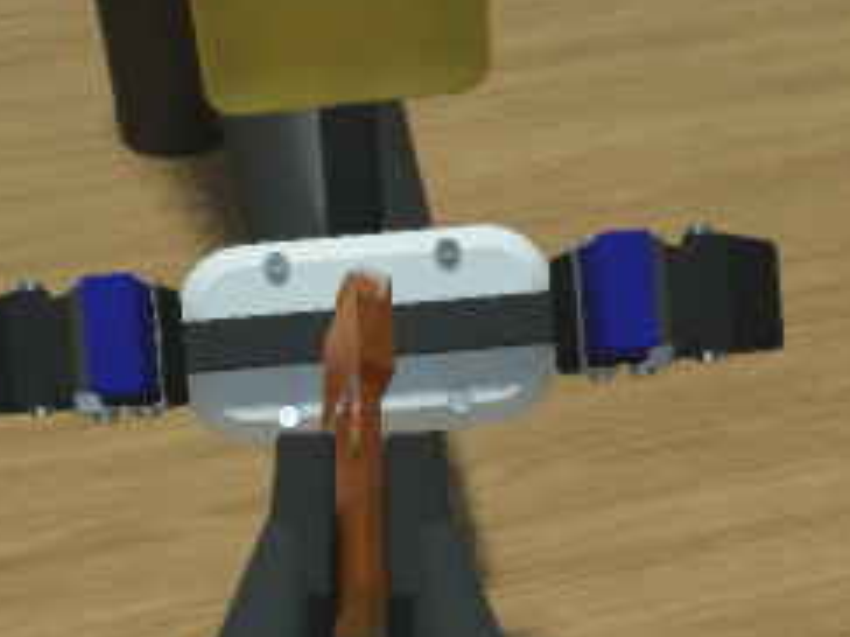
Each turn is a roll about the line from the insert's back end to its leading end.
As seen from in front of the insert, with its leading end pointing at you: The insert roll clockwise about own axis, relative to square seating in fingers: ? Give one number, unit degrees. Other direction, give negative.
-21
